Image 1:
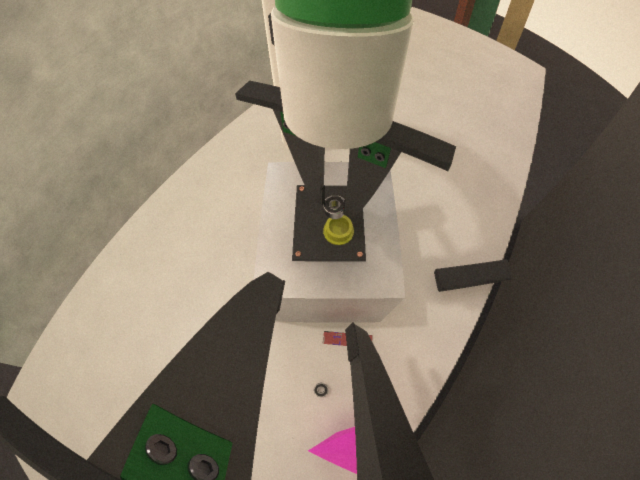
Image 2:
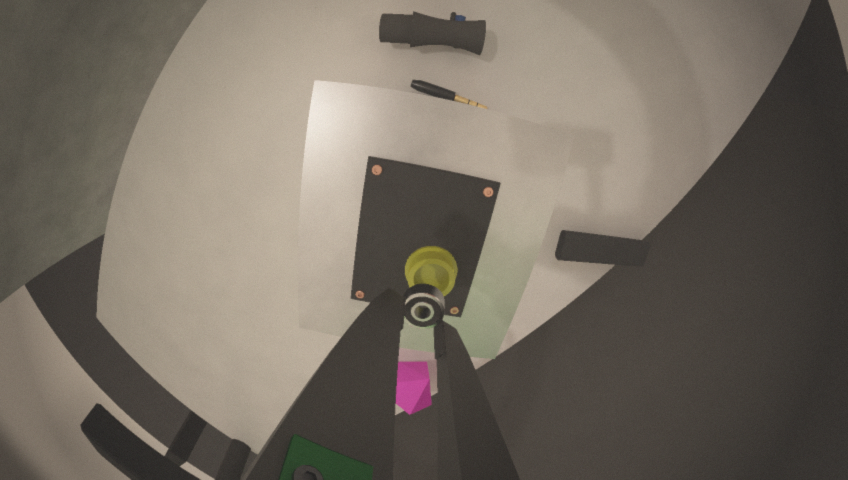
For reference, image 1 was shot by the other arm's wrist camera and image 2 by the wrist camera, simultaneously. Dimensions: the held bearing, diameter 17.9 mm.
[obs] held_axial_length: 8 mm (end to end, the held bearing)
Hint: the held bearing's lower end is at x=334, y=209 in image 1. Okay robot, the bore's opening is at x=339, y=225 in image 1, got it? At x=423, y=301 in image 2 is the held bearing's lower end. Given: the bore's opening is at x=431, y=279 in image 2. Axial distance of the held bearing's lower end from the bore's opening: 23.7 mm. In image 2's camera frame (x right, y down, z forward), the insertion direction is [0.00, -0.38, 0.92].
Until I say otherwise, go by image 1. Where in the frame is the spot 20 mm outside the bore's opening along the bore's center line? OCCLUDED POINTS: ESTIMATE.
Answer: x=340, y=214
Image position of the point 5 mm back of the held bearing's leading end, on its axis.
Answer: x=334, y=206
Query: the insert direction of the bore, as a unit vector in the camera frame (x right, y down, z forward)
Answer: [0.01, 0.44, 0.90]
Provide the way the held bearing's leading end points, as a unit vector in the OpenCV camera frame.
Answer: [0.07, 0.46, 0.89]
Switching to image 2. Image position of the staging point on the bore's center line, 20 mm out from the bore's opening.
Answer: x=432, y=302
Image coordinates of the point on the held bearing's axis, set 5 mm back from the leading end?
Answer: x=422, y=308
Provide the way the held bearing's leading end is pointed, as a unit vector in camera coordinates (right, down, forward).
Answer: [0.05, -0.36, 0.93]
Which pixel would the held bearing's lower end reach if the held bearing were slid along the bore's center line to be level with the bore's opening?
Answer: x=423, y=274
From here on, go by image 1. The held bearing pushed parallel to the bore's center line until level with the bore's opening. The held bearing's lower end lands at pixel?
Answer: x=334, y=223
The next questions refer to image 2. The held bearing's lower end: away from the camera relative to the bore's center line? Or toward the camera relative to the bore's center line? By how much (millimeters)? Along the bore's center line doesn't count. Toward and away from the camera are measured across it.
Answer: 3.1 mm toward
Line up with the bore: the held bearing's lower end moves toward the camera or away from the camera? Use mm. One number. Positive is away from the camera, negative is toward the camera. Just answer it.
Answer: 3.1
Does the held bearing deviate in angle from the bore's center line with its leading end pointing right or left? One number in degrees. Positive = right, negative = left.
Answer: 3
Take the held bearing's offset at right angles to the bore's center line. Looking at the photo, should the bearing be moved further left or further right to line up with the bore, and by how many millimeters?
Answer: Further right, 3.9 mm
